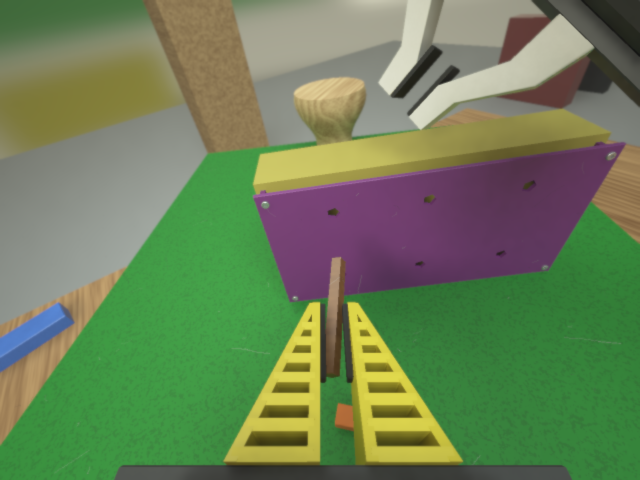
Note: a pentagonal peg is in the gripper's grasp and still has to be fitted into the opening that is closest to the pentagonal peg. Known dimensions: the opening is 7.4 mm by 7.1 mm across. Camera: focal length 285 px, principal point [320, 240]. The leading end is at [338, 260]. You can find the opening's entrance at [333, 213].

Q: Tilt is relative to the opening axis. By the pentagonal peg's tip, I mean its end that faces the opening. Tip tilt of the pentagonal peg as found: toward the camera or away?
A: As found, the tip is tilted 8° toward the camera.
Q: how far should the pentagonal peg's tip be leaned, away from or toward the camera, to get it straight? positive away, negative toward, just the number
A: +8°
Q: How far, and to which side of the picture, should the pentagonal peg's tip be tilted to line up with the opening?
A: 10° to the left
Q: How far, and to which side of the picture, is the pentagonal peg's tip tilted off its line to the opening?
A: 10° to the right
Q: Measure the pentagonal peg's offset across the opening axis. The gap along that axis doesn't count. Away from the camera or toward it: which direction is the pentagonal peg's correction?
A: Away from the camera.
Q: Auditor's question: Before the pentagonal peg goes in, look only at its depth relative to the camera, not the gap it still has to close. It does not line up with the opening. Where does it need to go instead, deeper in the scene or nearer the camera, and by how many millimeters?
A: Deeper in the scene, 2.6 mm
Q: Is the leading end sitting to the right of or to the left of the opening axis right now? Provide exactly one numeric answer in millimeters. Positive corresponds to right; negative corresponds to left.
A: -1.0
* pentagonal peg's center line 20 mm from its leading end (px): [335, 300]
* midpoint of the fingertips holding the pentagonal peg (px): [333, 306]
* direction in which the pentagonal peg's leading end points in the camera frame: [0.10, -0.78, 0.62]
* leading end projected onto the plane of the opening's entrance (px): [331, 210]
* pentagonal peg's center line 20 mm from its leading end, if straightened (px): [342, 296]
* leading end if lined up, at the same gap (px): [340, 264]
